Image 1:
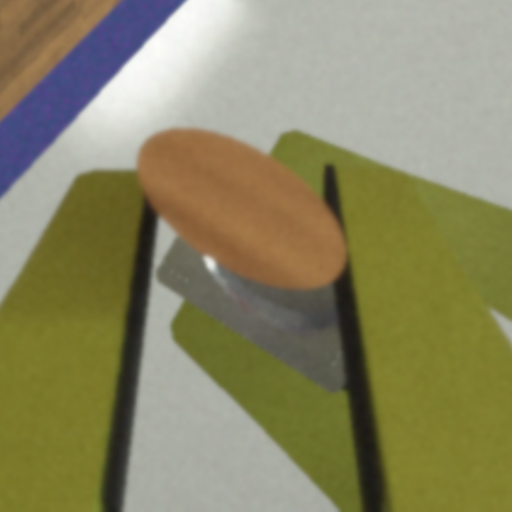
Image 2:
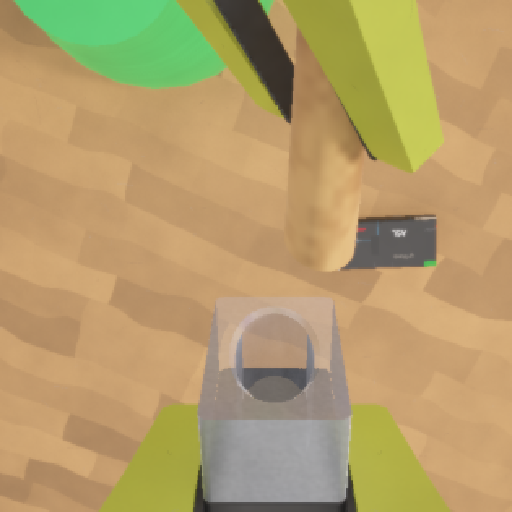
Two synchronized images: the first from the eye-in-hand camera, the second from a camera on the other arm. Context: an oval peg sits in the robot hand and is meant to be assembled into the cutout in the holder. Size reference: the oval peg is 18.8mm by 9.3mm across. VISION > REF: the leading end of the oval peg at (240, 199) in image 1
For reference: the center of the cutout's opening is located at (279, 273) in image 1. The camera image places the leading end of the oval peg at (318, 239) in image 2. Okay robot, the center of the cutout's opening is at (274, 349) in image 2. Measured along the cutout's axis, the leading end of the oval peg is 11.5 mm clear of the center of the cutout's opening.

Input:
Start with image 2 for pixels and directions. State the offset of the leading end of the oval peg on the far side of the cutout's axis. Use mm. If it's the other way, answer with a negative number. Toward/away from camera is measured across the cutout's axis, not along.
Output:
9.2

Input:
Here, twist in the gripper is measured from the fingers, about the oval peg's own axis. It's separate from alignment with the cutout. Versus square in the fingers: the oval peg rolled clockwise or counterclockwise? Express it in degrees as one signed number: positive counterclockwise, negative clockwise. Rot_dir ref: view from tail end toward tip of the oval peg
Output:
-31

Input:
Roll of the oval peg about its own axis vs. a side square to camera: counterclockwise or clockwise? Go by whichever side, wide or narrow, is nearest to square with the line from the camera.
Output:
Counterclockwise

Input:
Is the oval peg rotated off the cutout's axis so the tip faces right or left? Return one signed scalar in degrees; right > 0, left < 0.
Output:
-3

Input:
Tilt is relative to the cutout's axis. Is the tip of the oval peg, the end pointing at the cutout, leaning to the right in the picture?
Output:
No

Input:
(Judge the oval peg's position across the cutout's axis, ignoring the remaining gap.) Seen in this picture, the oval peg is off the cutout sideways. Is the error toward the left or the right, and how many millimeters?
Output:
Toward the right, 5.5 mm

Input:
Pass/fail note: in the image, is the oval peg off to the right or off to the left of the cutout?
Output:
Off to the right
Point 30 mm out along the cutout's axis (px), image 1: (286, 318)
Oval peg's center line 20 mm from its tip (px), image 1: (240, 203)
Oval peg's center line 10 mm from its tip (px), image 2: (325, 167)
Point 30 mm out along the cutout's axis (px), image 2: (274, 118)
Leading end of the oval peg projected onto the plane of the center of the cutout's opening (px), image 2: (316, 312)
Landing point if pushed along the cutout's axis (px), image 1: (242, 193)
